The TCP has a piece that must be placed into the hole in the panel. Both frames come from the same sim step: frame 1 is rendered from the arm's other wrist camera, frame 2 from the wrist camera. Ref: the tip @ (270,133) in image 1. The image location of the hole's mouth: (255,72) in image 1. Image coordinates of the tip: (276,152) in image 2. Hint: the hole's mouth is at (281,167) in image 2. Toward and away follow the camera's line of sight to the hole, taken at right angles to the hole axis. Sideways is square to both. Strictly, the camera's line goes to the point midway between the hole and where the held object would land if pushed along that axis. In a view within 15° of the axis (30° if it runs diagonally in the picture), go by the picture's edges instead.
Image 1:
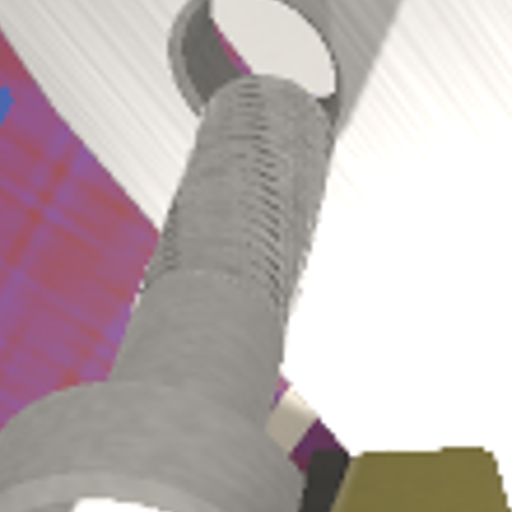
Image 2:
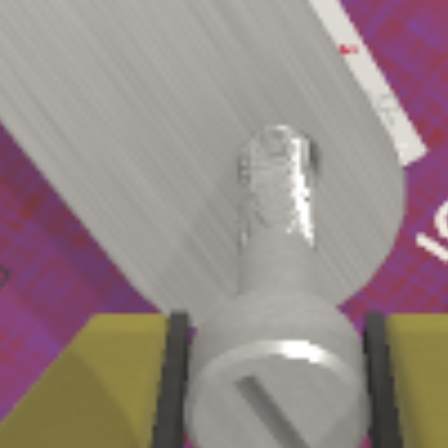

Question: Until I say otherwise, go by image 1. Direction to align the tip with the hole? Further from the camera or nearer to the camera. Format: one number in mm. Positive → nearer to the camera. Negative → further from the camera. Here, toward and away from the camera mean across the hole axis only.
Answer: 1.8
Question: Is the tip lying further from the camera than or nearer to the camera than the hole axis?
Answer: Further
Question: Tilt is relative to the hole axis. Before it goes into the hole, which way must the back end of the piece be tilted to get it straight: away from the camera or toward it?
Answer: The back end must be tilted 7° away from the camera.
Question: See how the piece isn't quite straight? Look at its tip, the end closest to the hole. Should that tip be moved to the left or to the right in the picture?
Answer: Right
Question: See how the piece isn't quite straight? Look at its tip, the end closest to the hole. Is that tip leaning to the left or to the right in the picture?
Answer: Left
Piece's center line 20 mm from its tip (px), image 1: (218,305)
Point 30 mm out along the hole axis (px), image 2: (335,308)
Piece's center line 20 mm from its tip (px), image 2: (276,242)
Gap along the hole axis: 1.8 mm
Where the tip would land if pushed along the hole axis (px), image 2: (274,146)
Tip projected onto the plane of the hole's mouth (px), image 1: (279,120)
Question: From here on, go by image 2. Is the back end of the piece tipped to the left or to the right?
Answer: left
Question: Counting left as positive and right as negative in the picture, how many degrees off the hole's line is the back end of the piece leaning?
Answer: 10°
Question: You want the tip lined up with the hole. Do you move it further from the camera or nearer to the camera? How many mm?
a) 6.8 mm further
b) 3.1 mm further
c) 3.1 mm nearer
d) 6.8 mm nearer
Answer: b
